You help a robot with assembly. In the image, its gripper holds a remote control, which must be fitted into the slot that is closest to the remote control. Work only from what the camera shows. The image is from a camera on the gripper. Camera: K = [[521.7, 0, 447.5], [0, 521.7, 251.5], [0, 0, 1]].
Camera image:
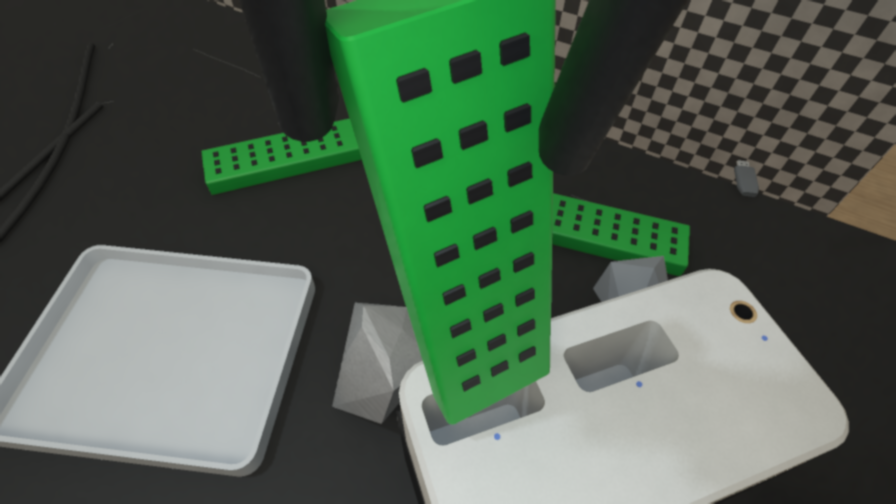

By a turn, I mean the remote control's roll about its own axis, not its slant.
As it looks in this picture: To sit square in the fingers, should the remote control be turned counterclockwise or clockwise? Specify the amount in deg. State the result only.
clockwise, 29 deg
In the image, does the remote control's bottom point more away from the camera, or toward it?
away
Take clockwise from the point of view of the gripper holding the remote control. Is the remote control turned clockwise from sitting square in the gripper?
no
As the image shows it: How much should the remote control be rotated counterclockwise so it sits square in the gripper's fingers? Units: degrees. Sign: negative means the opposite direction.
-29
